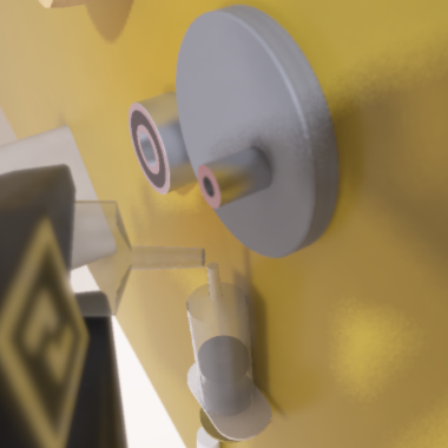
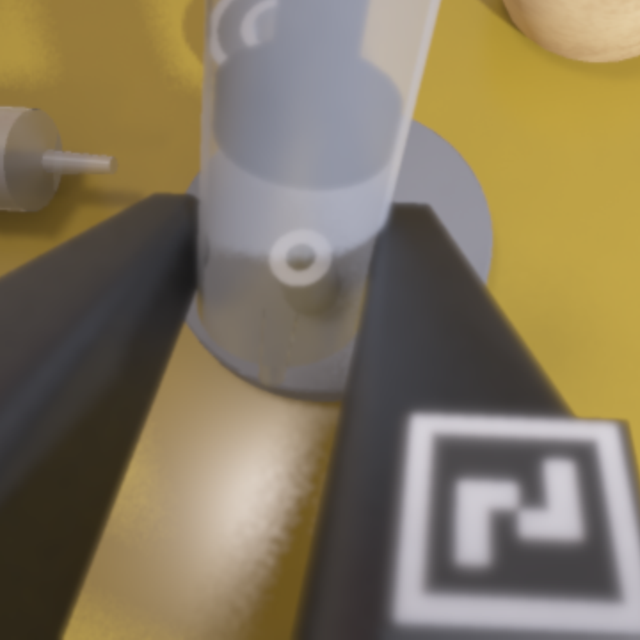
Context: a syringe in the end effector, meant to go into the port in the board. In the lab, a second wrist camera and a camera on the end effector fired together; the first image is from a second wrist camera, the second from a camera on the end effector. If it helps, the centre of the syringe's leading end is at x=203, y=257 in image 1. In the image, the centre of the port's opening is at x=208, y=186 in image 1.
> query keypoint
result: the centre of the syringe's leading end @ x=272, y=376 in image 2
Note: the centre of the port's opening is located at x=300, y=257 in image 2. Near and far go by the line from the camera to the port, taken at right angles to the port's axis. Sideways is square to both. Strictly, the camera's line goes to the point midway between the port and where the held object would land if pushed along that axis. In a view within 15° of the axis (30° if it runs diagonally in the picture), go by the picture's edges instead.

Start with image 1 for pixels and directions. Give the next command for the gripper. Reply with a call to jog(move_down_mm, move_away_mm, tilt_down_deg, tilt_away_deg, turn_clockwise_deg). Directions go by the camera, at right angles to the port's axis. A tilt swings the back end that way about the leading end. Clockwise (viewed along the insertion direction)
jog(-14.8, 24.8, 22, -11, 0)
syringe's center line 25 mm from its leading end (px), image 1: x=80, y=257
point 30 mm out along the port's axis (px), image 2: x=271, y=177
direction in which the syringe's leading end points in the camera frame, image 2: [-0.23, 0.74, 0.63]
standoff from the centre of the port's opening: 17.3 mm
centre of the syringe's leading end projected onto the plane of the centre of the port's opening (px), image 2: x=290, y=404
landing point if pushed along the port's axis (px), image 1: x=273, y=228
